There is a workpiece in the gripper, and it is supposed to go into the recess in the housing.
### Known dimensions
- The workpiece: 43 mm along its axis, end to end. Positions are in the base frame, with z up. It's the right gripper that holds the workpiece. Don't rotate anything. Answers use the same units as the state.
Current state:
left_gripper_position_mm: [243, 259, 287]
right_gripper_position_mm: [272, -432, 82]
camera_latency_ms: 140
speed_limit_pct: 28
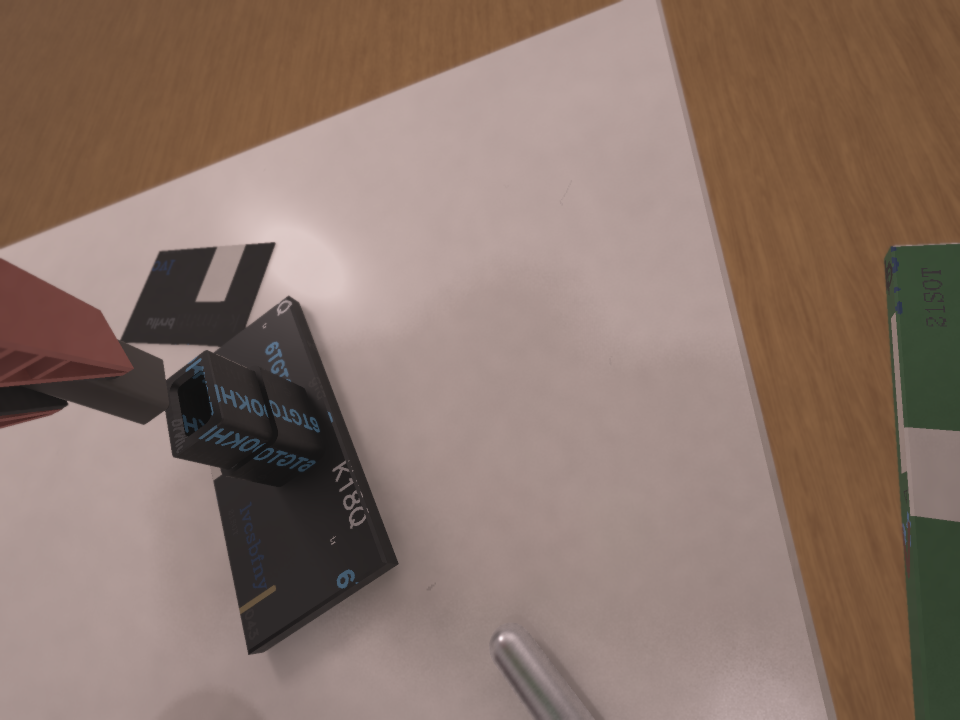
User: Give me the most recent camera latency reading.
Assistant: 140 ms
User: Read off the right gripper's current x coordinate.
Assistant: 272
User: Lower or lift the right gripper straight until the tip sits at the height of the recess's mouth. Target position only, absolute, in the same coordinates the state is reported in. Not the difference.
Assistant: [272, -432, 71]
